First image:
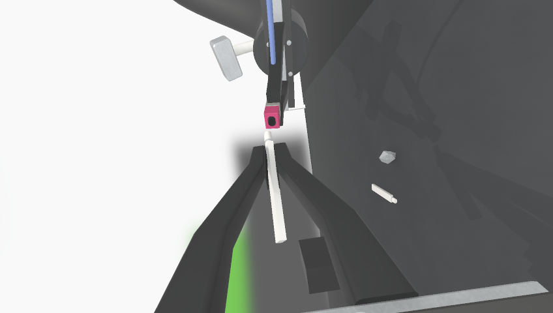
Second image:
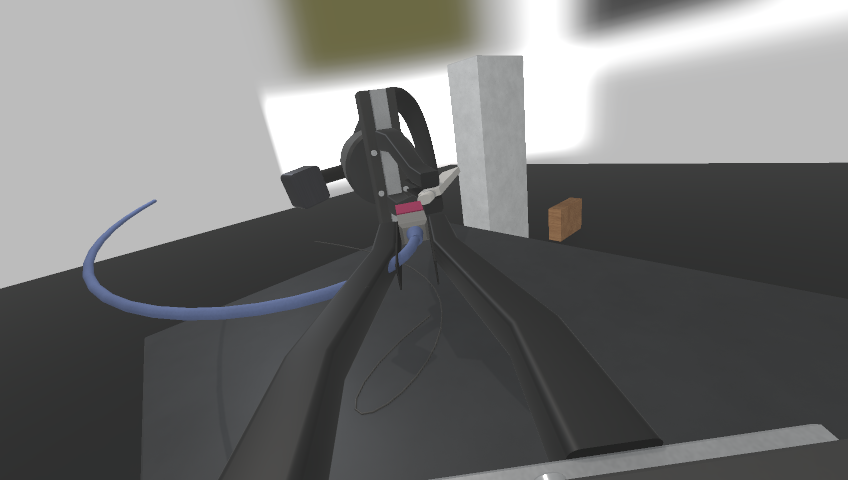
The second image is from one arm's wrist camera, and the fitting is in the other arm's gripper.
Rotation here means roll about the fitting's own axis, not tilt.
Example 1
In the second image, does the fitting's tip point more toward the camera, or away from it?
toward

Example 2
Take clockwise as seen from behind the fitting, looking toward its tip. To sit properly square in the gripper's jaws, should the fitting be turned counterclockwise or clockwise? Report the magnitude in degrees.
counterclockwise, 14°

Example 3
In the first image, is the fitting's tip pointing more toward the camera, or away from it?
away

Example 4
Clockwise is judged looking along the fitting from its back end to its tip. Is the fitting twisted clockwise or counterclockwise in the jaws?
clockwise
